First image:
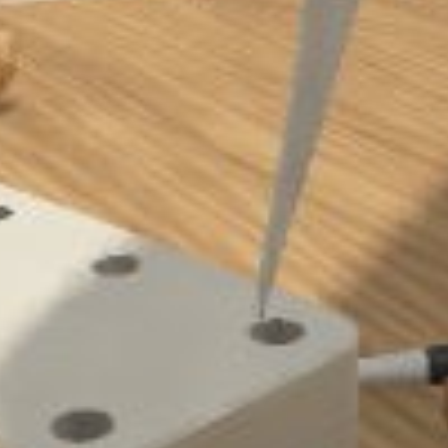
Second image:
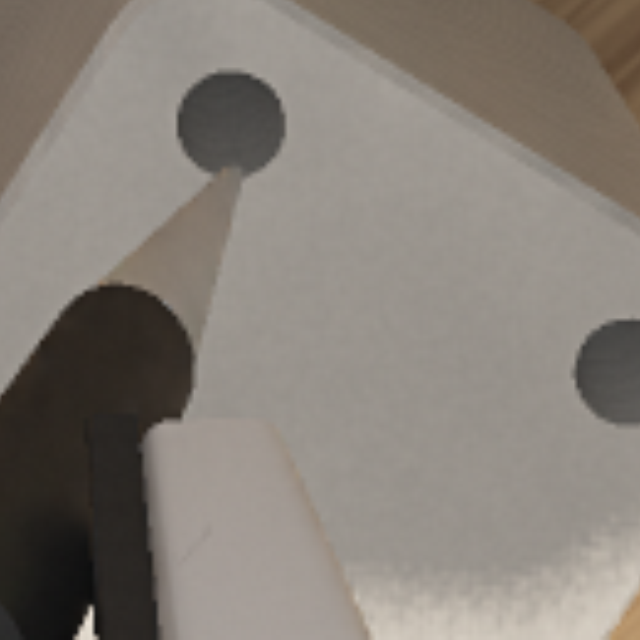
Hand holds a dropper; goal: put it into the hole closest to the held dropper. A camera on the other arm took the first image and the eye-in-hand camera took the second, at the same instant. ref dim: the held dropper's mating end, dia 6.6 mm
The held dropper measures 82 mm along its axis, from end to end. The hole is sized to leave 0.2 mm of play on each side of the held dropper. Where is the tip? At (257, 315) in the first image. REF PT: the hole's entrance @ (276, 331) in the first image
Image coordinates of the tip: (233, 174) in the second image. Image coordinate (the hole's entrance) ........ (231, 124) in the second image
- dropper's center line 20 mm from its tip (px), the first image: (295, 156)
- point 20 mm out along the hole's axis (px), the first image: (274, 176)
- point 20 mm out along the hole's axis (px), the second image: (264, 268)
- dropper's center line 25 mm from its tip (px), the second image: (175, 271)
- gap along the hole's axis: 2 mm
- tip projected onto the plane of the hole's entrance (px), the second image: (230, 161)
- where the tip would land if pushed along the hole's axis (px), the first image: (257, 330)

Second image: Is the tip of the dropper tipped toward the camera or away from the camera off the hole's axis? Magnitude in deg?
14 degrees away

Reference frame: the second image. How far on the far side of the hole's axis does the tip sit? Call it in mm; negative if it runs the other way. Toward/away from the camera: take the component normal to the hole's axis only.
2

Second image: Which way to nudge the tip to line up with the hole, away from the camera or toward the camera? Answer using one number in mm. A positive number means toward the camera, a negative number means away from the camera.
2

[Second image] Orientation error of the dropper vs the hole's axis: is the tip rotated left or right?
right

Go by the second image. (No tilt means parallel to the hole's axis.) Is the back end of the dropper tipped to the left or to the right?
left

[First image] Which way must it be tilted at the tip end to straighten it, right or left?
right

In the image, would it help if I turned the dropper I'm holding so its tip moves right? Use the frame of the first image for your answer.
Yes
